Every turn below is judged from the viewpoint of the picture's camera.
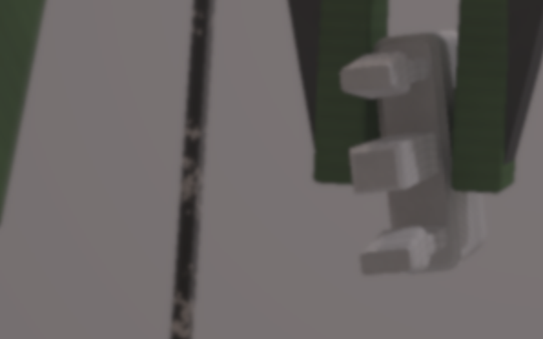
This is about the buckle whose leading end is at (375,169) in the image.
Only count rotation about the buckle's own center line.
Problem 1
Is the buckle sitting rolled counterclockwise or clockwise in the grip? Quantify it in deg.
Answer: counterclockwise, 9 degrees

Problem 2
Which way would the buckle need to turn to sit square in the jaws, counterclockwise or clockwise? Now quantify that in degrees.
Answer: clockwise, 9 degrees
